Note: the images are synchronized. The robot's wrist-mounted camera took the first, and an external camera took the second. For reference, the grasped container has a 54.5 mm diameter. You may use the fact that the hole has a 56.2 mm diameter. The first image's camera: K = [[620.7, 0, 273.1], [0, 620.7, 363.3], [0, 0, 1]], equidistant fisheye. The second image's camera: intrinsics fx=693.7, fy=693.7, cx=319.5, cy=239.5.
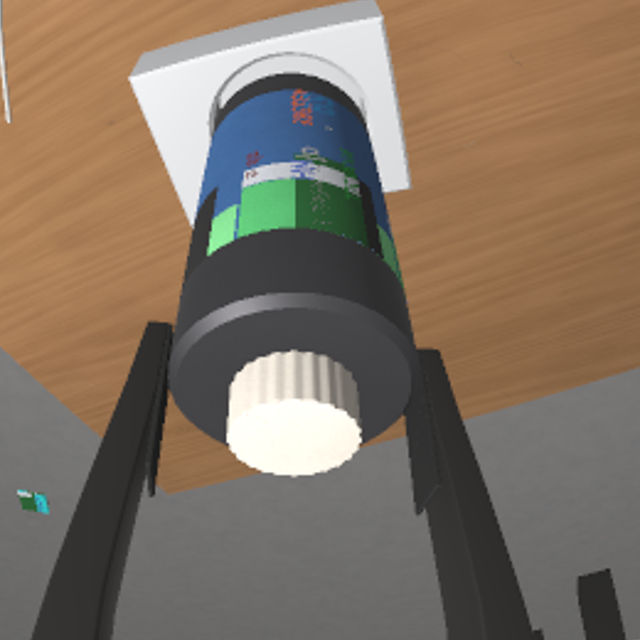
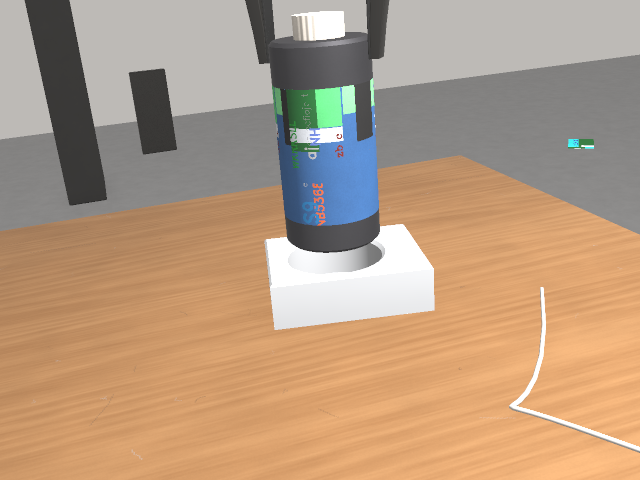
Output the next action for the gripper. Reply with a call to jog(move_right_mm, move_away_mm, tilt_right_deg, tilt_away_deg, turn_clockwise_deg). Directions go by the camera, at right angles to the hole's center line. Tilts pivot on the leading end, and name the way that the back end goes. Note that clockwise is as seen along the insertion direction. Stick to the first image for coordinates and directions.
jog(0.2, 0.0, 0, 0, 0)
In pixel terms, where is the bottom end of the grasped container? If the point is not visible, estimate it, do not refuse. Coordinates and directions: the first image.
(290, 142)
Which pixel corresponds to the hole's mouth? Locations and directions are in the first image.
(290, 128)
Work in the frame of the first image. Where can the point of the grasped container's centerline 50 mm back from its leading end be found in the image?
(291, 223)
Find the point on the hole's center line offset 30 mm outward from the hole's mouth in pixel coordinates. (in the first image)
(291, 169)
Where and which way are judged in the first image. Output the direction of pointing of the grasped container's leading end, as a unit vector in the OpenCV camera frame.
[0.01, -0.75, 0.67]
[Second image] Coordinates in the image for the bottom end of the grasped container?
(333, 235)
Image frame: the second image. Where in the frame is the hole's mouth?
(334, 253)
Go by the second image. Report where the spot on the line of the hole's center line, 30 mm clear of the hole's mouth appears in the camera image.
(330, 205)
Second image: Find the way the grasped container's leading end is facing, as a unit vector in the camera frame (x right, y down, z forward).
[0.07, 0.93, 0.37]
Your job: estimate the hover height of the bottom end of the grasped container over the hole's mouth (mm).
11 mm
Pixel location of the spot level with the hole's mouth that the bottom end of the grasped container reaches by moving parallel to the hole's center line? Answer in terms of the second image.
(334, 253)
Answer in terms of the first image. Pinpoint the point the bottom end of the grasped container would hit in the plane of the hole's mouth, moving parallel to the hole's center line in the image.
(290, 128)
